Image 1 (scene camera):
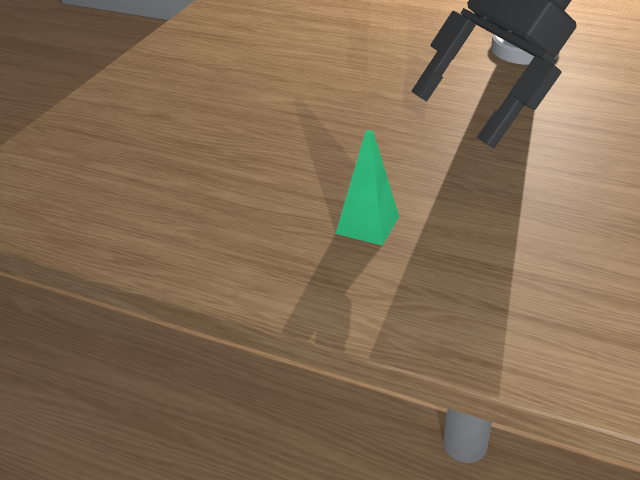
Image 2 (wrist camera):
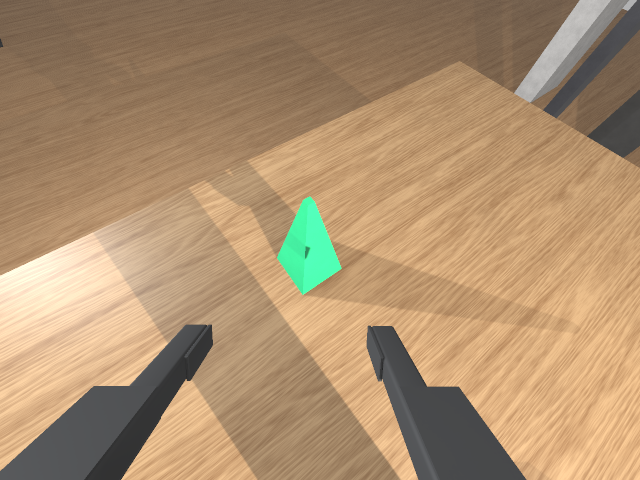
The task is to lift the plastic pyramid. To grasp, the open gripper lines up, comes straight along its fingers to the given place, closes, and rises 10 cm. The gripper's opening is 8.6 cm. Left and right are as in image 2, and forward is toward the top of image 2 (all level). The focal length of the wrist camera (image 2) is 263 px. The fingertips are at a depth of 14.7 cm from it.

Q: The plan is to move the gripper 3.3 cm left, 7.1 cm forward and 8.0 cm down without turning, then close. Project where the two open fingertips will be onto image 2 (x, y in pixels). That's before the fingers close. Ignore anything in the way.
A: [219, 269] and [310, 270]

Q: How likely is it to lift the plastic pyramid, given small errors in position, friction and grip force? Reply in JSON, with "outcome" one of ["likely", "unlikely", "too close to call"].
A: {"outcome": "unlikely"}

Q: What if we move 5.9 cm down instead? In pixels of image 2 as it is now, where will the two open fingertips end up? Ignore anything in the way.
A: [238, 347] and [352, 347]

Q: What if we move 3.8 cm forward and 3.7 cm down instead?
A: [238, 289] and [353, 290]

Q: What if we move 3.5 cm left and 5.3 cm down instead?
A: [188, 346] and [306, 346]

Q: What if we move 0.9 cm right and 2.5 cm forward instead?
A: [235, 290] and [377, 292]

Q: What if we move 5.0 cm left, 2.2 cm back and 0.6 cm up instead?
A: [97, 379] and [273, 379]

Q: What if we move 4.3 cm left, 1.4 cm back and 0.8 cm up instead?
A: [113, 359] and [287, 360]

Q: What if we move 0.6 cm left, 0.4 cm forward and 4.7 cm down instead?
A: [226, 338] and [345, 339]
